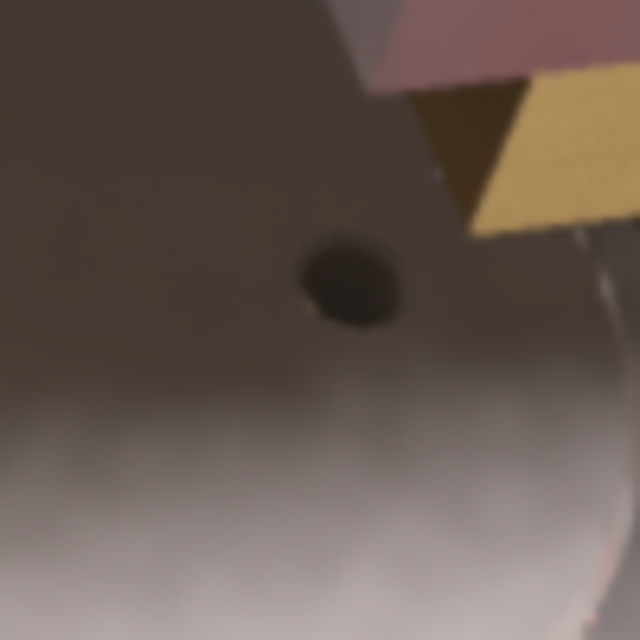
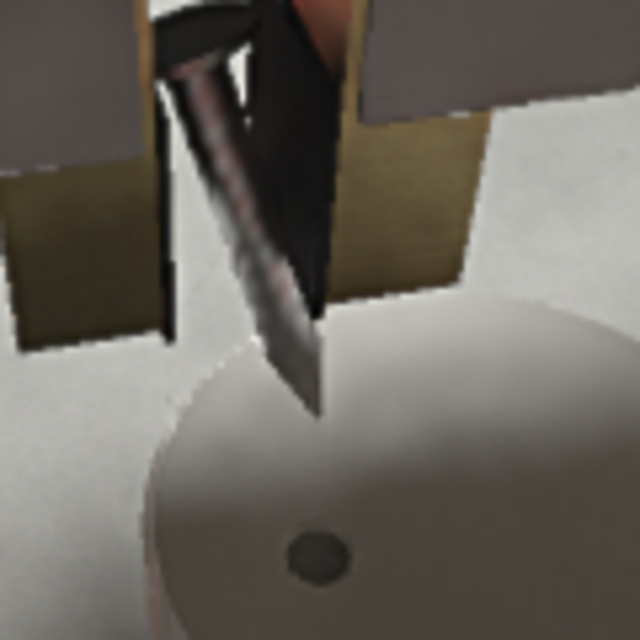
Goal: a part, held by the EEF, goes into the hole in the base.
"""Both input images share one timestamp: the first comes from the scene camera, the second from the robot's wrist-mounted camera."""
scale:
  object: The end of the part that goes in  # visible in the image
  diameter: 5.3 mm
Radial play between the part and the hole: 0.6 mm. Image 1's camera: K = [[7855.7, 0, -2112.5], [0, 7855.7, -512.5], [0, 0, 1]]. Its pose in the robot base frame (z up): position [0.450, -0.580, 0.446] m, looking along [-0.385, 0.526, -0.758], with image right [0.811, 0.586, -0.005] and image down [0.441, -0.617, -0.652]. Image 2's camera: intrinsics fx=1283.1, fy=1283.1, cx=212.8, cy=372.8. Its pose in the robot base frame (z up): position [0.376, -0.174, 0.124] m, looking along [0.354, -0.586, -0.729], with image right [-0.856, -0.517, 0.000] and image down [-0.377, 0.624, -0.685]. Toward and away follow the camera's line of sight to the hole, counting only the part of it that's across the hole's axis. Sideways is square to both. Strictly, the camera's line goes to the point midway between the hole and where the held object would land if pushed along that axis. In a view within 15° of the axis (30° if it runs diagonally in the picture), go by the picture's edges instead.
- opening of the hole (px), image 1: (354, 281)
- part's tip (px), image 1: (437, 171)
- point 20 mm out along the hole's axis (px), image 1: (427, 101)
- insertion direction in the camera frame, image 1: [0.01, 0.65, 0.76]
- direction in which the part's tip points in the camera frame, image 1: [-0.29, 0.46, 0.84]
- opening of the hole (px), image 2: (318, 552)
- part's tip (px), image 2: (317, 415)
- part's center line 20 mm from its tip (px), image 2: (254, 236)
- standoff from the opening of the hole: 17 mm
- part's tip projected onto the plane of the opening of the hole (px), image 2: (307, 525)
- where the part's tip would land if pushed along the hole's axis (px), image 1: (375, 323)

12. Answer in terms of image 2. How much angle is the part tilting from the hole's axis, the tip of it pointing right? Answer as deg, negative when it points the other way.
19

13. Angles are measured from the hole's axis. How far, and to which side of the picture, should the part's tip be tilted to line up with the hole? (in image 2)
19° to the left

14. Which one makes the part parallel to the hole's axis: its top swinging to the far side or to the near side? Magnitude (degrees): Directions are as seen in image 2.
8° to the near side

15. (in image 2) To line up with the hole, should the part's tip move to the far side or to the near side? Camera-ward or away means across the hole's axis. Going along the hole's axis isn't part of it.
near side
